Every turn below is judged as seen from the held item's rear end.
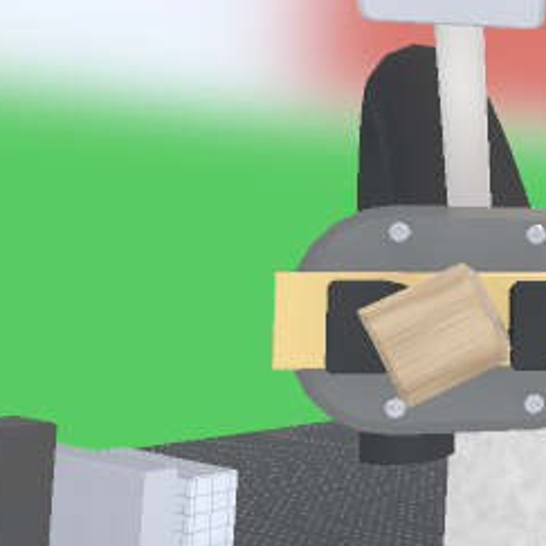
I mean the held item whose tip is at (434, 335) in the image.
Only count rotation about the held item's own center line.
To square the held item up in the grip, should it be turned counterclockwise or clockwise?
counterclockwise
